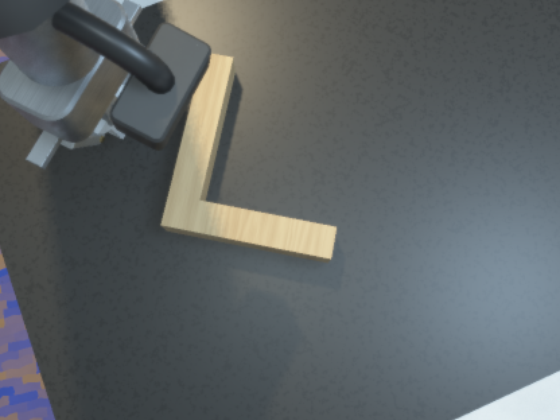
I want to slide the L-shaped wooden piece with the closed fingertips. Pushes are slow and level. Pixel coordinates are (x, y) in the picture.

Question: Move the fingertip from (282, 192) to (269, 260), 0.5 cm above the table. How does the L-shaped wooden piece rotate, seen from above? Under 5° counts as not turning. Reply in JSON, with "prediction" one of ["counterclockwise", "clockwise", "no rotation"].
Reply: {"prediction": "clockwise"}

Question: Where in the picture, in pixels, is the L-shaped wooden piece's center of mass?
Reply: (227, 180)

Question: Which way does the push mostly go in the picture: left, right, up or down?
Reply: down
